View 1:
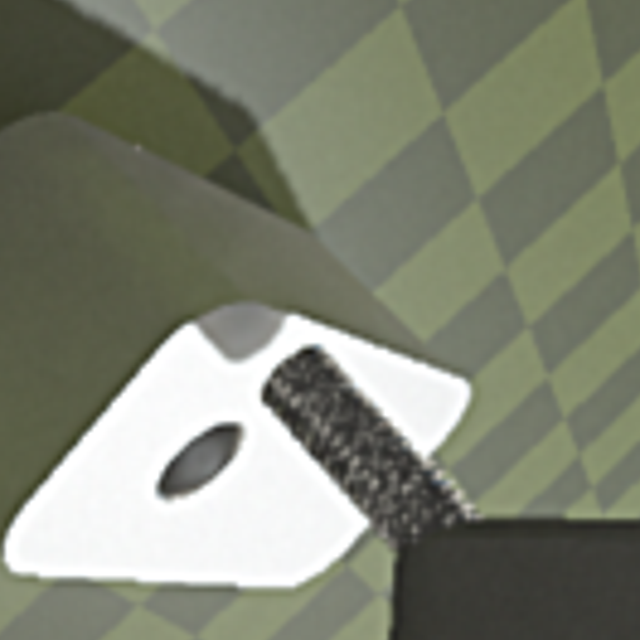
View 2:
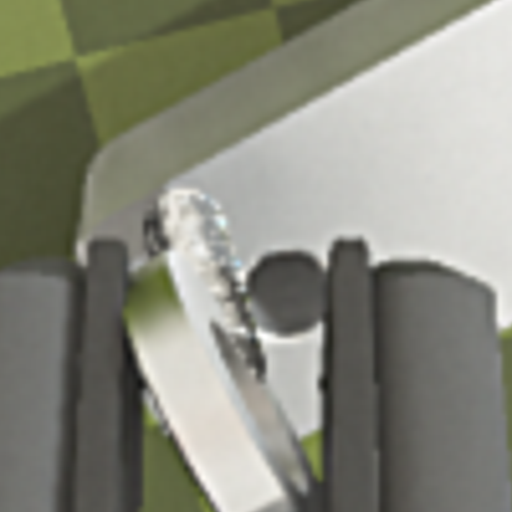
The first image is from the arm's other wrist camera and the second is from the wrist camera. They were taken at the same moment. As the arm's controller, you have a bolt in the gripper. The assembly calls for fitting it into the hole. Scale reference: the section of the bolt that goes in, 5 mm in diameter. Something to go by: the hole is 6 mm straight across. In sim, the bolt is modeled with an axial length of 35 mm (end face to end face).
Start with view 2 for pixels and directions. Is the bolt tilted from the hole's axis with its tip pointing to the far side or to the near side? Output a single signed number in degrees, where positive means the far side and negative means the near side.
-1
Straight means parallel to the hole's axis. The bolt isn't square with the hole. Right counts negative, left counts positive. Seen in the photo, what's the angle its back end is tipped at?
-4°
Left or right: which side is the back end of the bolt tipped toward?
Right
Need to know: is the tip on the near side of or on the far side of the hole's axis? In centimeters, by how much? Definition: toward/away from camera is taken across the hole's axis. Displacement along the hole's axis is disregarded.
Near side, 0.6 cm
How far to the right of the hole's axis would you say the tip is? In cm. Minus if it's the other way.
-0.6
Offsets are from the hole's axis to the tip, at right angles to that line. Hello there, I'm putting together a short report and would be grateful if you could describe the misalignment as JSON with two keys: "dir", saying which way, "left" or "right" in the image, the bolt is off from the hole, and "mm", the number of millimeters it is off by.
{"dir": "left", "mm": 6}
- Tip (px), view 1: (290, 371)
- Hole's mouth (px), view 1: (201, 461)
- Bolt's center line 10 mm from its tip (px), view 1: (407, 501)
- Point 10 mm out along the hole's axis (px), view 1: (311, 582)
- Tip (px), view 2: (183, 225)
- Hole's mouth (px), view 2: (287, 295)
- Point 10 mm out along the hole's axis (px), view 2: (299, 361)
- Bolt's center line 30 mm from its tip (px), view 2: (240, 459)
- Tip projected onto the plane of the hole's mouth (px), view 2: (182, 214)
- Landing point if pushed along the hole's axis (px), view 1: (267, 347)
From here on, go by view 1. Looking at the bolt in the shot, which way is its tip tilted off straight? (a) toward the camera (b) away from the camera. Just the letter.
a
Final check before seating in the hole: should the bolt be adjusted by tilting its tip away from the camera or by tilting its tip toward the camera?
It should be adjusted by tilting its tip 4° away from the camera.
